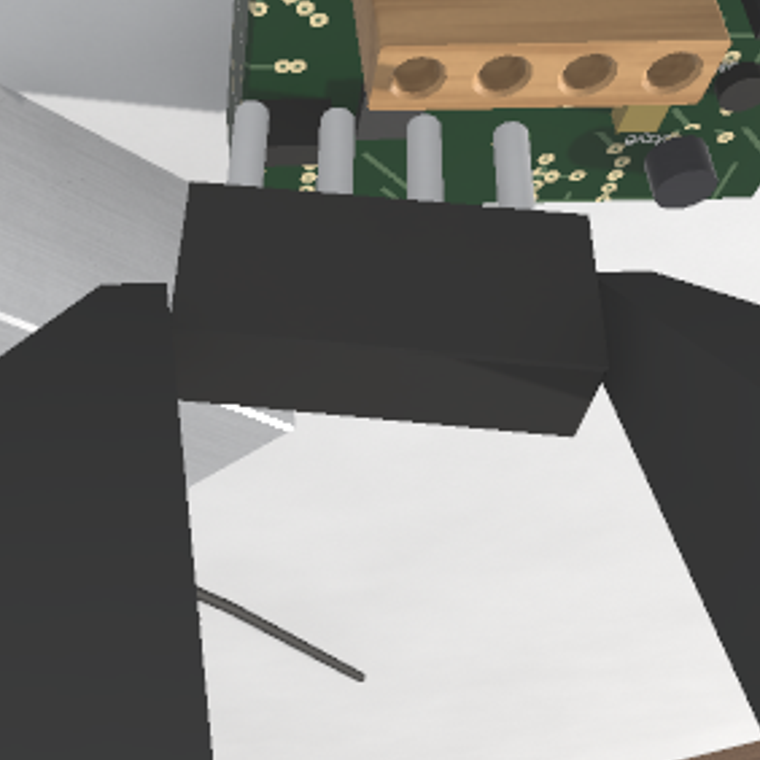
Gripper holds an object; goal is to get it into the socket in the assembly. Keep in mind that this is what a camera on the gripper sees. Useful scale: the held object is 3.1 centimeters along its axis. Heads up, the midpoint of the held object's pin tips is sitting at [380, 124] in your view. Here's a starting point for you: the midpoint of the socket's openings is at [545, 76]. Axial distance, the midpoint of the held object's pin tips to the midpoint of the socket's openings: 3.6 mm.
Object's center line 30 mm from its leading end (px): [377, 375]

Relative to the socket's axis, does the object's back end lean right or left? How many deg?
Left, 5°

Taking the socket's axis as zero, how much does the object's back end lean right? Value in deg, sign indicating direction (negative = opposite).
-5
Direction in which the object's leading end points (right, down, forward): [0.11, -0.81, 0.58]

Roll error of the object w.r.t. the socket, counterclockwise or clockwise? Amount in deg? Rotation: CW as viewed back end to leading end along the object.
0°

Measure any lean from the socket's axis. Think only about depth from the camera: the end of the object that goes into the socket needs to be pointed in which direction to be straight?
Toward the camera

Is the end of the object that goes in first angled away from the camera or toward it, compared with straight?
away
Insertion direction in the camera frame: [-0.04, -0.88, 0.47]
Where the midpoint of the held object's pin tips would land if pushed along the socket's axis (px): [376, 96]
